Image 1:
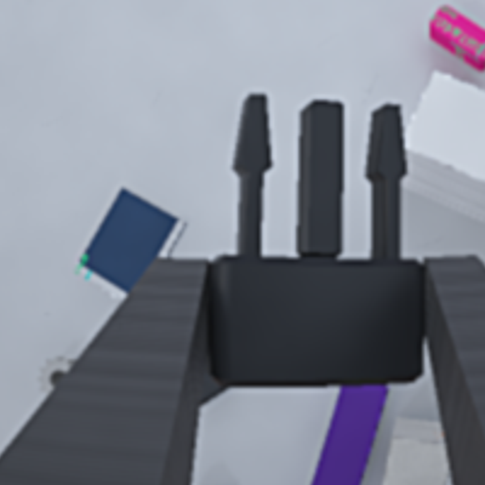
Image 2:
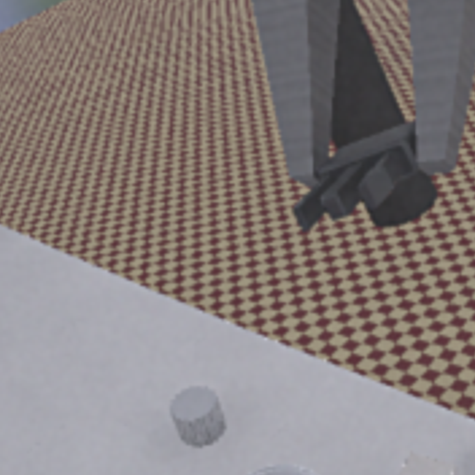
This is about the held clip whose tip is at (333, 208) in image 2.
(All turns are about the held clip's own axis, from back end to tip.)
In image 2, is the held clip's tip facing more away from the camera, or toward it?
toward
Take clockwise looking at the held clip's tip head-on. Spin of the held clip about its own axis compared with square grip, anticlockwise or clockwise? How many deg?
13° anticlockwise
